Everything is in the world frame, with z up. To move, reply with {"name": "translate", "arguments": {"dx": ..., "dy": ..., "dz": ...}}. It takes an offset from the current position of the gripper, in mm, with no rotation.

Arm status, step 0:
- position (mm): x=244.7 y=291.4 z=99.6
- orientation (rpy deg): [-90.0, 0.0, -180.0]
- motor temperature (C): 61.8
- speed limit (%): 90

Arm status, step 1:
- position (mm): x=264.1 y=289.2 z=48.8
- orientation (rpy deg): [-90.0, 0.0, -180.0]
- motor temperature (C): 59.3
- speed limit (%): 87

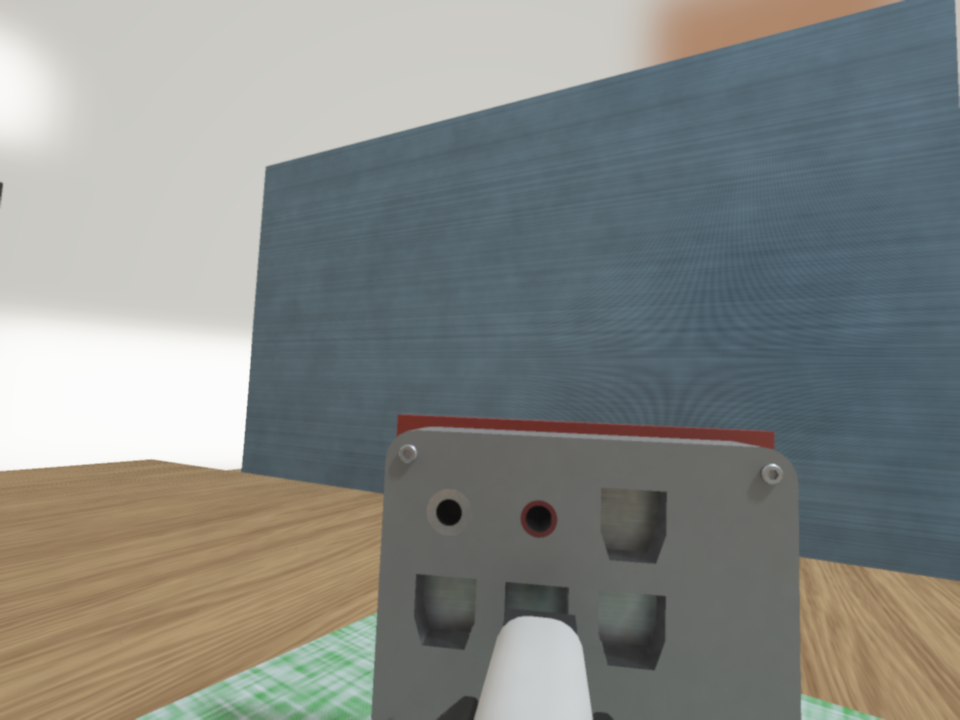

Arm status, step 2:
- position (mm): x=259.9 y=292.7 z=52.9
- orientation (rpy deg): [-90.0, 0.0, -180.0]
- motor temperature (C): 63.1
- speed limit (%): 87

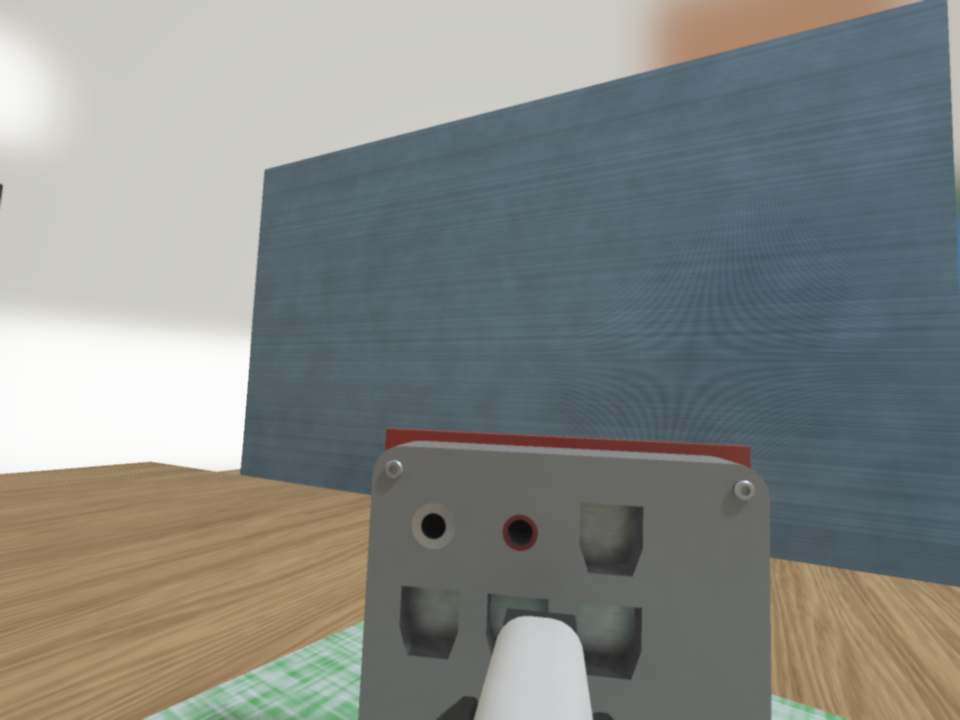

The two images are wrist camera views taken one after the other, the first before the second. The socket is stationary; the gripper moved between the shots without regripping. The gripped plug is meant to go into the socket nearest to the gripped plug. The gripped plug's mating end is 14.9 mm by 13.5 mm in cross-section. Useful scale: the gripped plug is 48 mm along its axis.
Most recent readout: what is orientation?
[-90.0, 0.0, -180.0]

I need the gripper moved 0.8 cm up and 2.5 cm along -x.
{"name": "translate", "arguments": {"dx": -25.0, "dy": 0.0, "dz": 8.0}}
